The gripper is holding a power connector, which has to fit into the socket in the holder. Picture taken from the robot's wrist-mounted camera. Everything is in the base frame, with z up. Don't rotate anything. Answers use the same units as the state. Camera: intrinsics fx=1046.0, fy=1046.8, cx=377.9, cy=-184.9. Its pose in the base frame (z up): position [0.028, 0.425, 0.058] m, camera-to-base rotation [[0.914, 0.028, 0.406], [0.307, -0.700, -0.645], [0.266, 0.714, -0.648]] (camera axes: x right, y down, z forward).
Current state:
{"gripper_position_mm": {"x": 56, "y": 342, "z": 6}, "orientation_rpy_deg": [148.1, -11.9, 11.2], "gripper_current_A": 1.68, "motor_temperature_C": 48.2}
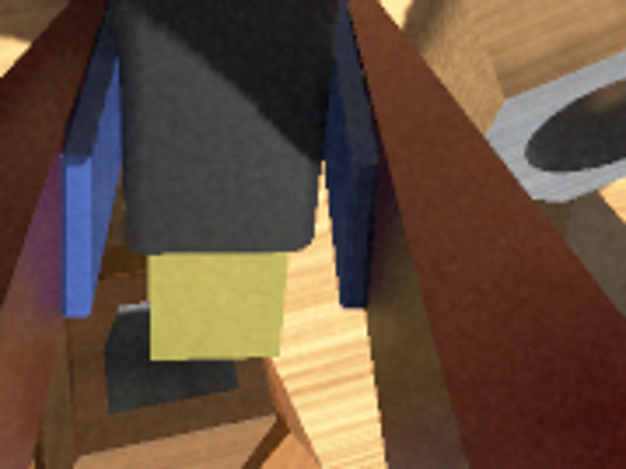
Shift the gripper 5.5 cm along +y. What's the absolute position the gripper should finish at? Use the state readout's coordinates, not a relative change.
{"x": 56, "y": 397, "z": 6}

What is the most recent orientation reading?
[148.1, -11.9, 11.2]

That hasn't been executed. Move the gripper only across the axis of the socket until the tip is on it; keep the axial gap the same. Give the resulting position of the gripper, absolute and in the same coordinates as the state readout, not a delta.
{"x": 51, "y": 342, "z": 7}
